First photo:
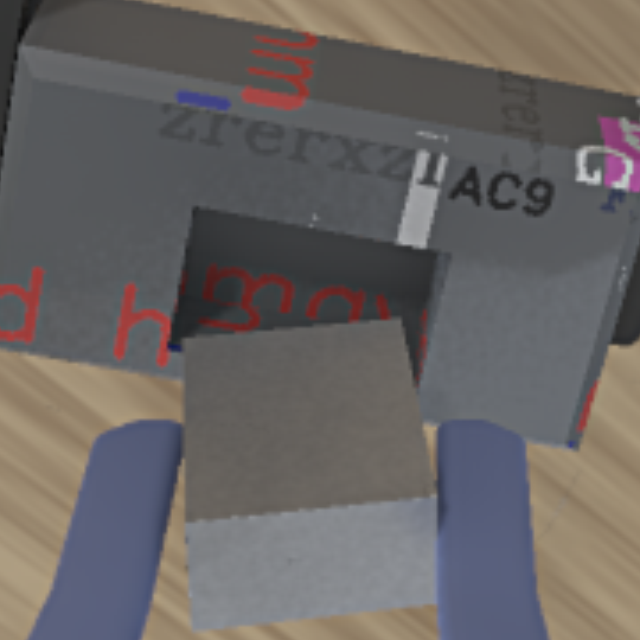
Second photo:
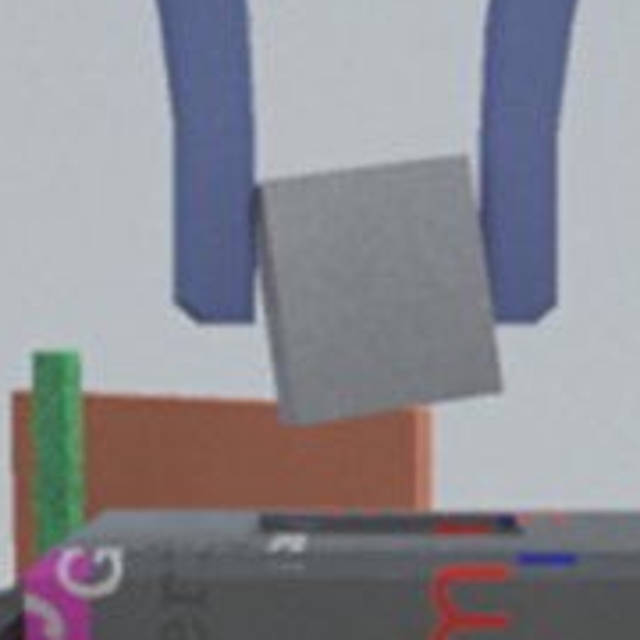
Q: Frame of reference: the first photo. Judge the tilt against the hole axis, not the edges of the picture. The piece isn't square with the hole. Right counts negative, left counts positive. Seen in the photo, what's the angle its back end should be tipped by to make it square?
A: 8°
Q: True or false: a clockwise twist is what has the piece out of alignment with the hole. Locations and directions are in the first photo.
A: False
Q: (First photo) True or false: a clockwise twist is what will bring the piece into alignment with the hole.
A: True
